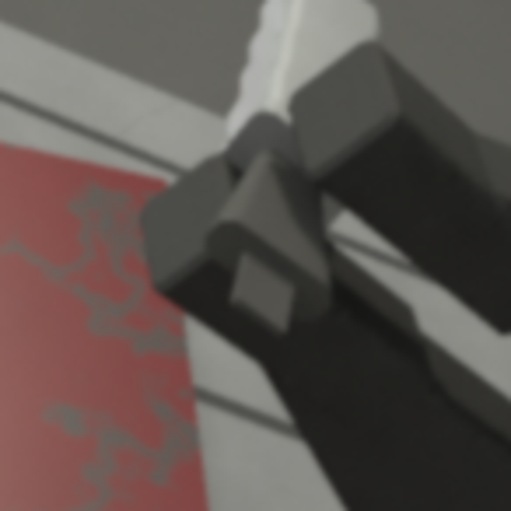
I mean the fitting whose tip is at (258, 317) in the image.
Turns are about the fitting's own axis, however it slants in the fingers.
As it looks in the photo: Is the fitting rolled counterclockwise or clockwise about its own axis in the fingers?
Counterclockwise
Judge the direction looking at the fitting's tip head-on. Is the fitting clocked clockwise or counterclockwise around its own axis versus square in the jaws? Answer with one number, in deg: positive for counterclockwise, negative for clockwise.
13
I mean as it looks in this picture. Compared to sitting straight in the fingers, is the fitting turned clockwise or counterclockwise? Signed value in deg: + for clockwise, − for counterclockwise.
-13
